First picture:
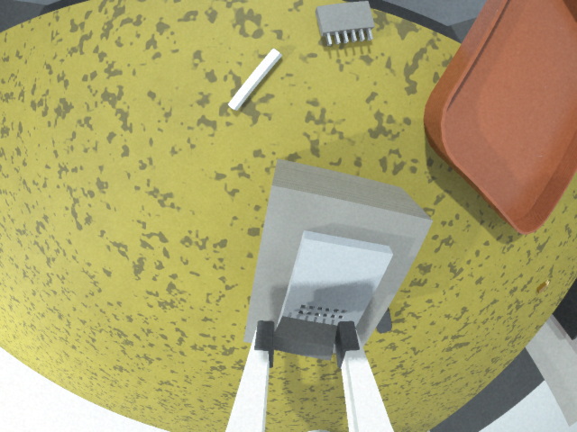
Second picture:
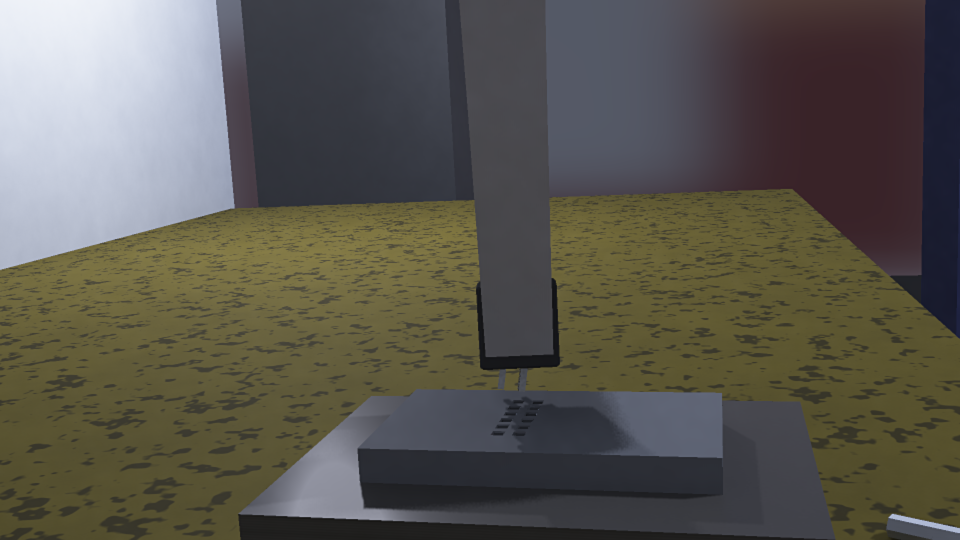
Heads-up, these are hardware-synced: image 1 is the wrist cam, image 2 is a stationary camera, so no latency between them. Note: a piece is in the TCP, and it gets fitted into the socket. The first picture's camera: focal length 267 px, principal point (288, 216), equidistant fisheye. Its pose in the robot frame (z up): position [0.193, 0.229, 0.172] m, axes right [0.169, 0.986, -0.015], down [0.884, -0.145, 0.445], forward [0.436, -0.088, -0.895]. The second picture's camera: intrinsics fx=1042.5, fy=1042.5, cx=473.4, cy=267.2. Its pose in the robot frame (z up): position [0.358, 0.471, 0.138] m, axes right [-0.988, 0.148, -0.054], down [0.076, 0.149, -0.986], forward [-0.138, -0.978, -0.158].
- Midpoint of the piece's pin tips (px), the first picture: (311, 320)
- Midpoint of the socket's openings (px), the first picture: (322, 312)
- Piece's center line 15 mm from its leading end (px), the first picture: (306, 336)
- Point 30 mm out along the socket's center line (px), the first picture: (327, 352)
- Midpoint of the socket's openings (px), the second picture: (518, 417)
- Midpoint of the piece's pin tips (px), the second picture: (511, 388)
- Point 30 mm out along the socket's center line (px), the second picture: (512, 297)
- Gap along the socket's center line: 5 mm
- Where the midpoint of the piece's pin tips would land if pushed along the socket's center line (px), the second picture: (512, 408)
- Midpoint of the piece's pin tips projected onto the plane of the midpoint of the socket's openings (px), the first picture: (310, 314)
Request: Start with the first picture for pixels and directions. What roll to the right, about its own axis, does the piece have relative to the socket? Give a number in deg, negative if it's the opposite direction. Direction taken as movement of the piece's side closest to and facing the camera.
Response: -11
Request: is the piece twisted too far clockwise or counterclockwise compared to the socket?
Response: counterclockwise
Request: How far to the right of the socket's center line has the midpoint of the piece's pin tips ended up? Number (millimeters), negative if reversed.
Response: -7
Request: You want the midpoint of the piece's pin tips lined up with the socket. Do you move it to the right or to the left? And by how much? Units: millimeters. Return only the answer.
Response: 7 mm right
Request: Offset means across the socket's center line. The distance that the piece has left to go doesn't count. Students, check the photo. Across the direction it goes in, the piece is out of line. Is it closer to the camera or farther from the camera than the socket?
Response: Farther
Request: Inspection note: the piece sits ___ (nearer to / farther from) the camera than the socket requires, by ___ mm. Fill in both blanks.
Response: Farther from, 1 mm
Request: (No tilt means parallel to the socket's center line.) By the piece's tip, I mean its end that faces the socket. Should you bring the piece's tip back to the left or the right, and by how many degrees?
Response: The left, 13°
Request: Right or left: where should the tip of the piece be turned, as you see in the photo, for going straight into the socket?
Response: left
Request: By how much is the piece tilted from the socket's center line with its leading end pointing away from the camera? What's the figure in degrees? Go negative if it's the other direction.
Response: 11
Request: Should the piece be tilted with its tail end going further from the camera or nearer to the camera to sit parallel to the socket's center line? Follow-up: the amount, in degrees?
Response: 11° further
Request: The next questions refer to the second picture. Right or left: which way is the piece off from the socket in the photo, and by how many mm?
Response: Left, 2 mm
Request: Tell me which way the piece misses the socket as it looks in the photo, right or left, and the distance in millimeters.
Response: Left, 2 millimeters
